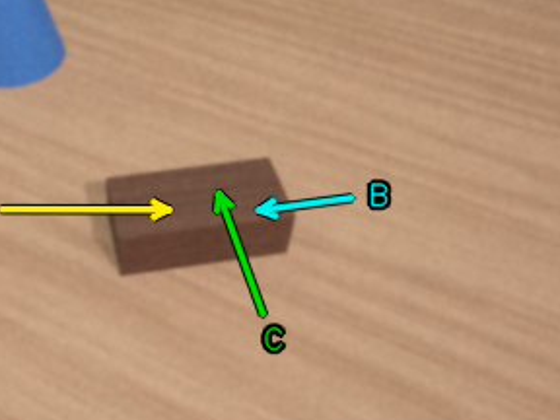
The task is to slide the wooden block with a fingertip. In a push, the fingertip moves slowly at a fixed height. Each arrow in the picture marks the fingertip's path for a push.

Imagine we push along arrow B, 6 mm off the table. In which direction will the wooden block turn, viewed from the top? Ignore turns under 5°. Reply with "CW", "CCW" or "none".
none
